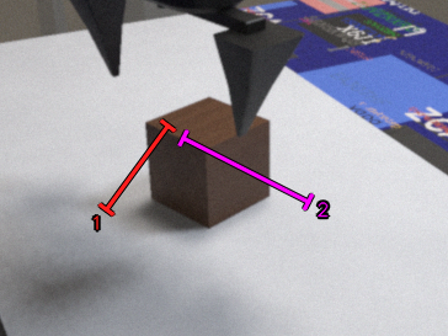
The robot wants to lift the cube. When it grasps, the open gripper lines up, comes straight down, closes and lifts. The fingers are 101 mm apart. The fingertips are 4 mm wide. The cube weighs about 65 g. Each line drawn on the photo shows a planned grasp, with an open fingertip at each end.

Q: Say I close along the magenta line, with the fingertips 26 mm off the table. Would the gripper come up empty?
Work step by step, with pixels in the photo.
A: Open fingertips: [183, 138] and [308, 201]
Way in: clear.
The fingers overlap it by 22 mm from their tips.
Width at the pads: 48 mm
Once gripped, the pads press on it head-on.
Weight: about 65 g
Center of mass: [209, 160], 5 mm horizontally from the middle of where it's gripped
The pads can hold that.
Answer: No
